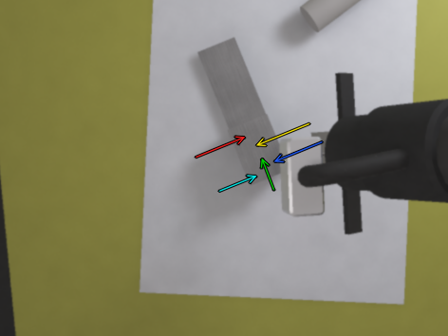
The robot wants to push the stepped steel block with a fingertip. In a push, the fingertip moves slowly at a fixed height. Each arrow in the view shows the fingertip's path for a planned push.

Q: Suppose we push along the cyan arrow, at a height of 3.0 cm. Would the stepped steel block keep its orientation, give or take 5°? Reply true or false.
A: false
